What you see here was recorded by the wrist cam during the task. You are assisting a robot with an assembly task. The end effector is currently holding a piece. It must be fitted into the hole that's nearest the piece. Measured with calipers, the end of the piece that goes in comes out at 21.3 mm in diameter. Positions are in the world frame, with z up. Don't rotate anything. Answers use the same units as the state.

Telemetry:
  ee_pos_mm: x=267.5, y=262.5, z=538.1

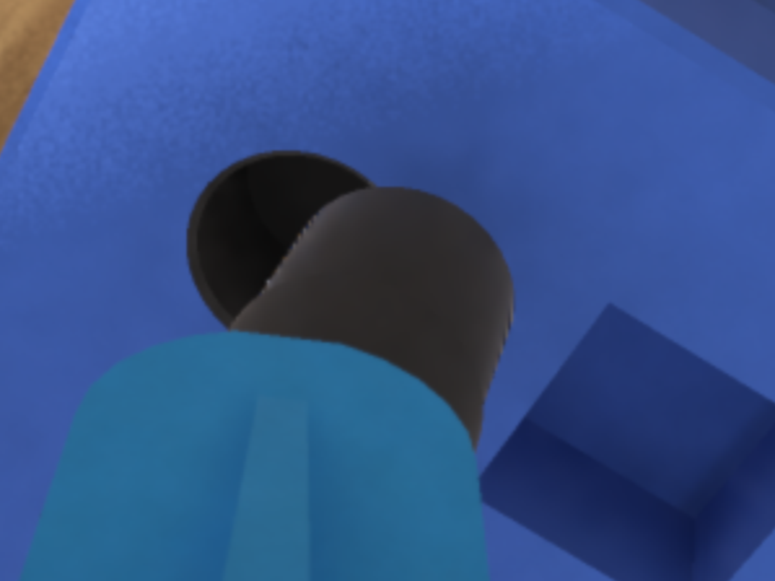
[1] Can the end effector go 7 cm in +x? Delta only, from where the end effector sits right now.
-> x=70.0, y=0.0, z=0.0
